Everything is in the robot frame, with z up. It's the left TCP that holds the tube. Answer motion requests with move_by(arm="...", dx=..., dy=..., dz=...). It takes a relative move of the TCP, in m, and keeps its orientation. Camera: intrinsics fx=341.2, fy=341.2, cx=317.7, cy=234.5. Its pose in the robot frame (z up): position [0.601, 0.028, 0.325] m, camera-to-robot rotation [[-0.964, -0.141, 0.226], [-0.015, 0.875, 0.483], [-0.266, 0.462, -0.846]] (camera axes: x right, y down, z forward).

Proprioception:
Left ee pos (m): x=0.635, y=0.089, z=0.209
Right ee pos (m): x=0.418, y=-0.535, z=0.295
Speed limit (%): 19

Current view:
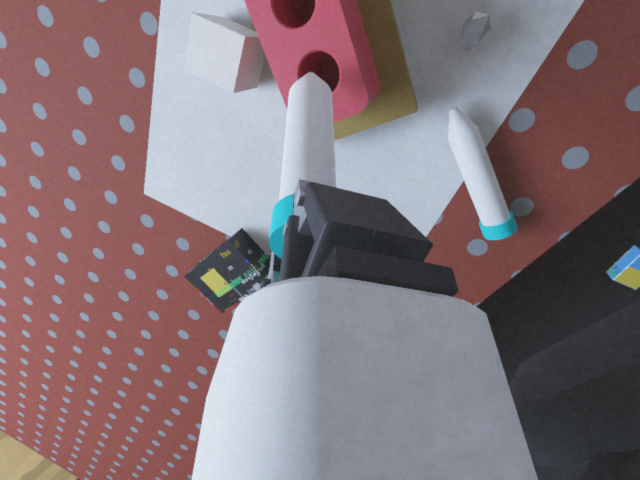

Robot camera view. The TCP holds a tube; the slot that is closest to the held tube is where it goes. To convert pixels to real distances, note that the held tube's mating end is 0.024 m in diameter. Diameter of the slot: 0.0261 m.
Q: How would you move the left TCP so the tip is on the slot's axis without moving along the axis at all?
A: move_by(arm="left", dx=-0.001, dy=0.000, dz=0.000)
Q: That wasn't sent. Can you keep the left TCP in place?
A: move_by(arm="left", dx=0.000, dy=0.000, dz=0.000)
